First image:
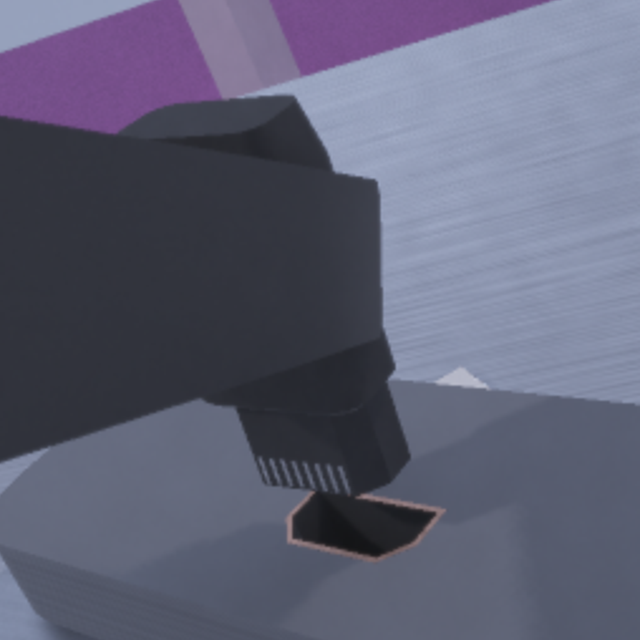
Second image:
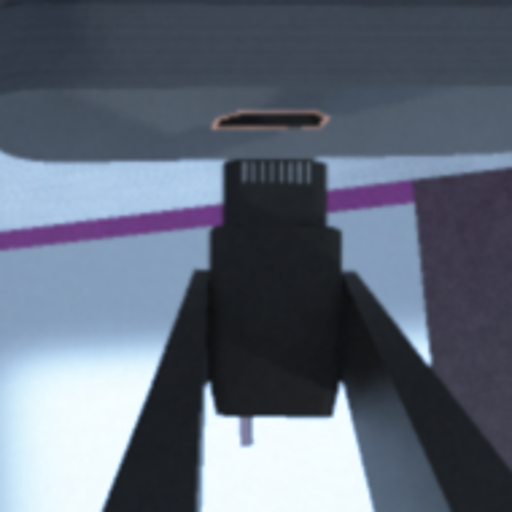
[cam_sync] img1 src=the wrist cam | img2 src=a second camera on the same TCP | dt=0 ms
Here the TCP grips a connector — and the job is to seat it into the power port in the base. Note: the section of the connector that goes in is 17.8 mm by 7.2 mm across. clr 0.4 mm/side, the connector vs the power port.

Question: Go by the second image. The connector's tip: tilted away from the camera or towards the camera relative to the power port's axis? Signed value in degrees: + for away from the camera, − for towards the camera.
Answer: -3

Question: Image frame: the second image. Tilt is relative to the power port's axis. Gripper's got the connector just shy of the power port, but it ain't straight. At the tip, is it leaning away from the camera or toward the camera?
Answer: Toward

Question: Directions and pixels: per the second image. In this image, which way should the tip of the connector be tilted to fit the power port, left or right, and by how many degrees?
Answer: Left, 4 degrees

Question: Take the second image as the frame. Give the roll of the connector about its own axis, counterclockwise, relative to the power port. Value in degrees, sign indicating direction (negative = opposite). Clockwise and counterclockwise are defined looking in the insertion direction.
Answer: 7

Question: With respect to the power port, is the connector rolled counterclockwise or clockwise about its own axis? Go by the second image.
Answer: counterclockwise
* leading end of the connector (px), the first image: (327, 471)
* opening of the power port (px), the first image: (354, 524)
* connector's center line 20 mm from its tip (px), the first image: (272, 314)
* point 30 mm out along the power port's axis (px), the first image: (249, 299)
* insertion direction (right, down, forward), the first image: [0.36, 0.85, 0.37]
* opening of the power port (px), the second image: (271, 120)
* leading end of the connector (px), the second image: (275, 163)
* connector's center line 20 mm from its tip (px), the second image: (274, 279)
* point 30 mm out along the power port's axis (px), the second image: (283, 293)
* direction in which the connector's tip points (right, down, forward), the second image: [0.01, -1.00, 0.10]
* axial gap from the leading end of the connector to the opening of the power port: 8 mm
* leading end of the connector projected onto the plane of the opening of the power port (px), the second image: (272, 119)
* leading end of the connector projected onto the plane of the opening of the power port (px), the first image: (353, 526)
